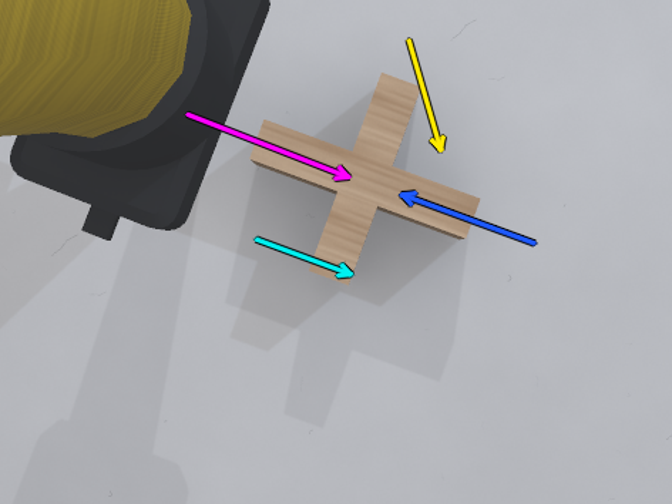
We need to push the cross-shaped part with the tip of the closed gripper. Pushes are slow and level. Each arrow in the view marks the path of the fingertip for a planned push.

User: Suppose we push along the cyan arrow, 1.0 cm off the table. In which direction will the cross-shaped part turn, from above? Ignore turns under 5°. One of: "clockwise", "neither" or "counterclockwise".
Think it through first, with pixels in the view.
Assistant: The push goes from (256, 239) to (350, 274).
In the view, it goes mostly right.
The center of mass is at (364, 181).
The push's line passes below the center of mass.
Pushing right, below the center of mass, turns it counterclockwise.
Answer: counterclockwise
